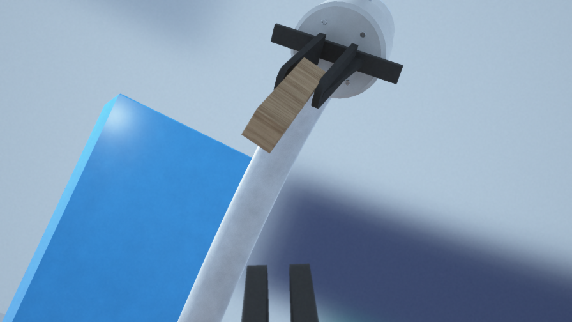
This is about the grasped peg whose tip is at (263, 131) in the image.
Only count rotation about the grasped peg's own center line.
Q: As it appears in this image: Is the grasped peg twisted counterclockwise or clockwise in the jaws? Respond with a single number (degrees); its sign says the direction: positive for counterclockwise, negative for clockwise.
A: -16
